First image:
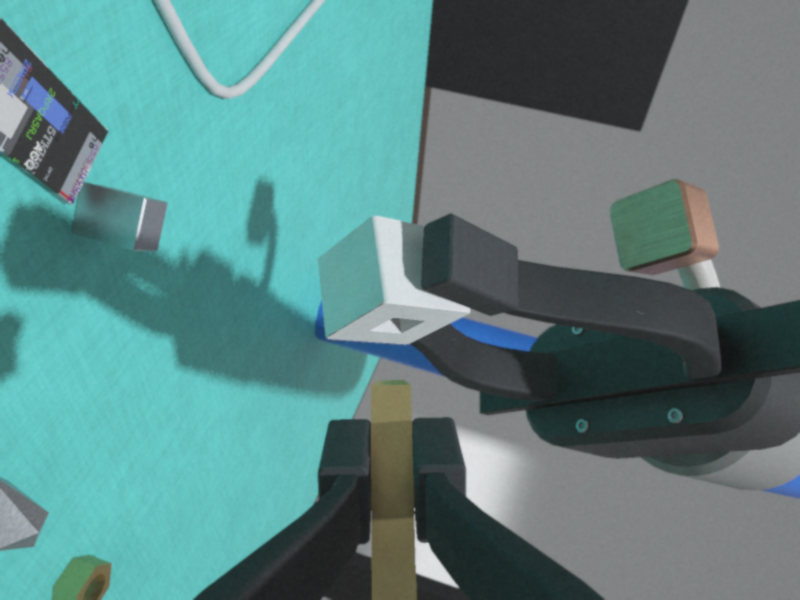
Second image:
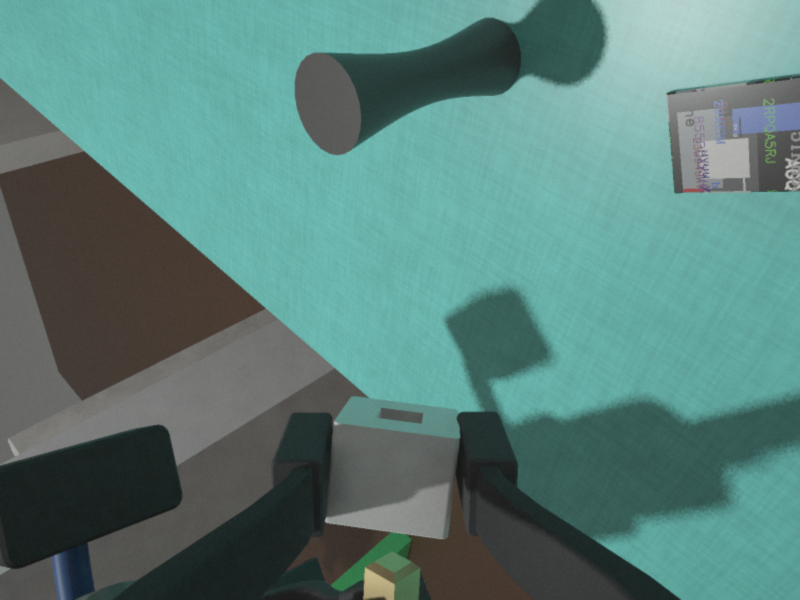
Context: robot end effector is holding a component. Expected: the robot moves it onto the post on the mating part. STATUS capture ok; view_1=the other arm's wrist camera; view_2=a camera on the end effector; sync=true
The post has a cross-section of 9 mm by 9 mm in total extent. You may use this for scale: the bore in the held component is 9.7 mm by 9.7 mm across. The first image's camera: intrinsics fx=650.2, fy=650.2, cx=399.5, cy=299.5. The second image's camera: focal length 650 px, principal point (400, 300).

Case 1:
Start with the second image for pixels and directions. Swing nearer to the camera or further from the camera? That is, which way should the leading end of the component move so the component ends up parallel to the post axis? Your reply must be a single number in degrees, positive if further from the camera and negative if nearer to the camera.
+5.9
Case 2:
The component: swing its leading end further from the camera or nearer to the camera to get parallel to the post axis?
Further
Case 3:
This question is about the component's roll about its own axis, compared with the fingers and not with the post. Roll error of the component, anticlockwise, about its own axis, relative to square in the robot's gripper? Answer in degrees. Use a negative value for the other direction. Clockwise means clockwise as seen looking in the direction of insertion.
-4.7
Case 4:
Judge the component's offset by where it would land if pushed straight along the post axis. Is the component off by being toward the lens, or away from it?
Toward the lens, 1 mm.
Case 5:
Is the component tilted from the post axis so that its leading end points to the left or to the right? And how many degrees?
3.5 degrees left
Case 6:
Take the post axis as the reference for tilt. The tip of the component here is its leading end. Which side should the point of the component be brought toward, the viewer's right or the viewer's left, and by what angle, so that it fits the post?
The viewer's right, 3.5°
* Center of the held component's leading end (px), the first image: (397, 325)
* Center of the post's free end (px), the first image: (390, 383)
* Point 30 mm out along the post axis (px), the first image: (388, 264)
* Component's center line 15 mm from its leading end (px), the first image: (389, 268)
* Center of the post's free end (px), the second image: (393, 561)
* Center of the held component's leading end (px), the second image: (390, 507)
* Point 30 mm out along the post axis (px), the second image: (399, 437)
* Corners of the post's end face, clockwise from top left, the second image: (374, 561), (391, 551), (411, 561), (394, 572)
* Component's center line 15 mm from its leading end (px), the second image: (397, 441)
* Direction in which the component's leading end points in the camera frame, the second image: [-0.11, 0.99, 0.07]
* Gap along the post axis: 14 mm
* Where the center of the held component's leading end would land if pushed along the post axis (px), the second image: (387, 565)
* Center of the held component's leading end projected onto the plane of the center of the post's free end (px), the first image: (398, 383)
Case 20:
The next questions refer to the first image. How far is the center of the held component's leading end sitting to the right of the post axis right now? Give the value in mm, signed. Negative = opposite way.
+2
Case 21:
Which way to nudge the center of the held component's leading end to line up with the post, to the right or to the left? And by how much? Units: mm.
2 mm left
